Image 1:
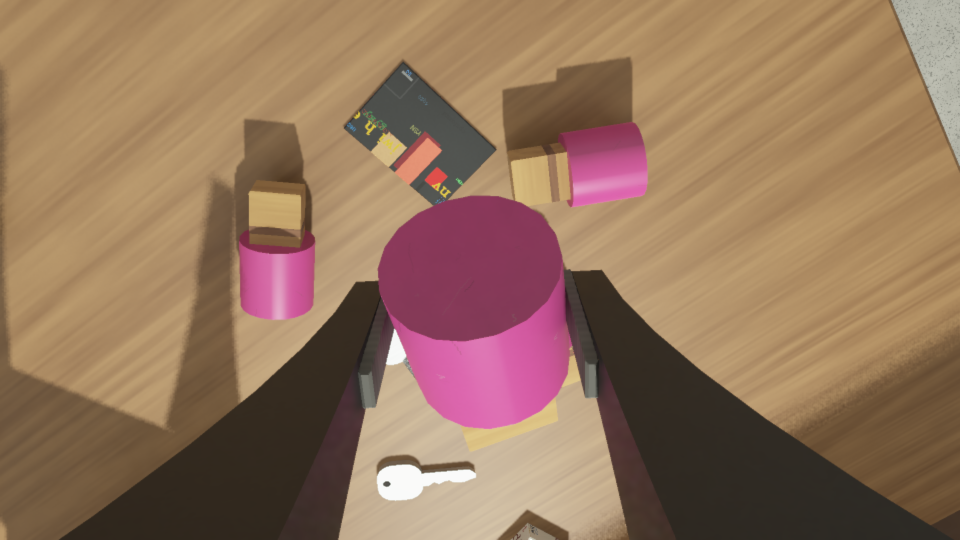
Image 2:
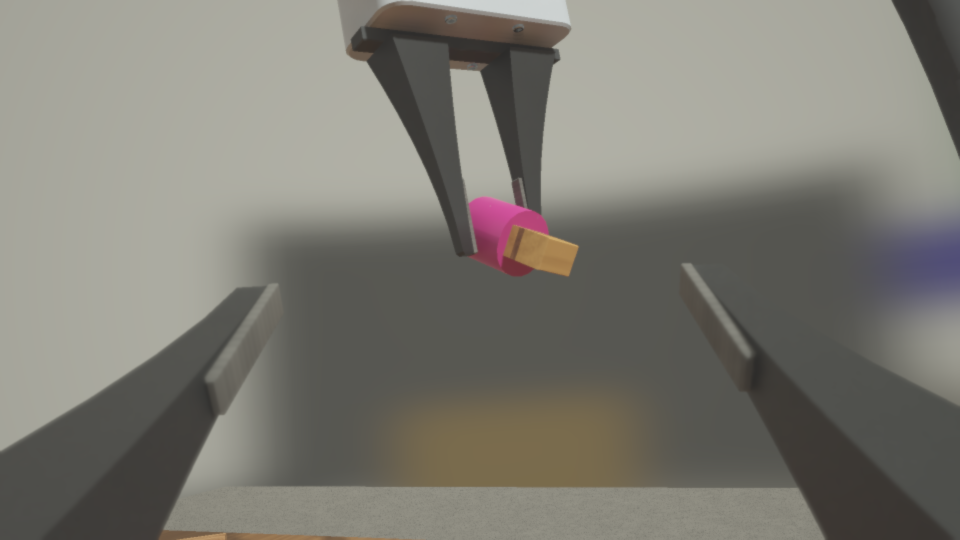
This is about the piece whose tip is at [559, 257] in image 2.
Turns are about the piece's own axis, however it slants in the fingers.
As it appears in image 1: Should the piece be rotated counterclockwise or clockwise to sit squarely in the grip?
Clockwise

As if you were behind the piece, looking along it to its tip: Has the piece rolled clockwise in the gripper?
No

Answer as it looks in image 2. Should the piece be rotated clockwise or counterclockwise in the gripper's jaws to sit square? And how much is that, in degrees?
Counterclockwise, 15.9 deg

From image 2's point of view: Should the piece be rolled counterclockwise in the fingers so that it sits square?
Yes
